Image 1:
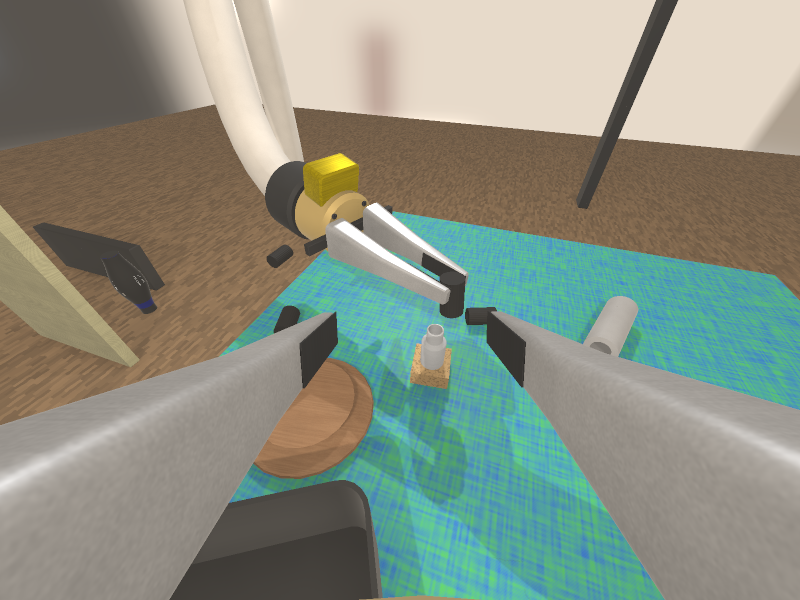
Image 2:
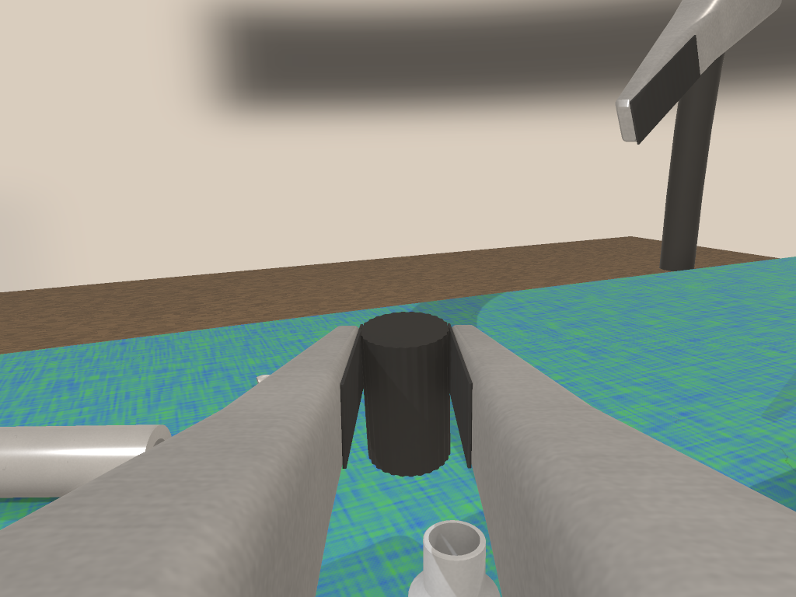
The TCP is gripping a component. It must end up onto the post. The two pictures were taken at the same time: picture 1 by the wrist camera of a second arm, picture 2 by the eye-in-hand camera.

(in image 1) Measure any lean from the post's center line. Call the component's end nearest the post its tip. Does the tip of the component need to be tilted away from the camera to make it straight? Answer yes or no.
yes
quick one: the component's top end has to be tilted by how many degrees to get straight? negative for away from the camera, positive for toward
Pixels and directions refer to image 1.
+5°
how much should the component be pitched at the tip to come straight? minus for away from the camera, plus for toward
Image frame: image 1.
-5°
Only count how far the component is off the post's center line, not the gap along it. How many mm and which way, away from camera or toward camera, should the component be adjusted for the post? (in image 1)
5.3 mm toward the camera.
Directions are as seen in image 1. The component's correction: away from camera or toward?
Toward the camera.
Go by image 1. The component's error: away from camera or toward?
Away from the camera.
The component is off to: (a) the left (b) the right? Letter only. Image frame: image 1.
b
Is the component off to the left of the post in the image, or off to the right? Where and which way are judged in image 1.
It's off to the right.
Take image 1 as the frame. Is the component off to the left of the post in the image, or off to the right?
It's off to the right.
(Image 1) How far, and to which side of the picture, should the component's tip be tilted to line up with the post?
6° to the left
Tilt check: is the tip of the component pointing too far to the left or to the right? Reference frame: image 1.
right
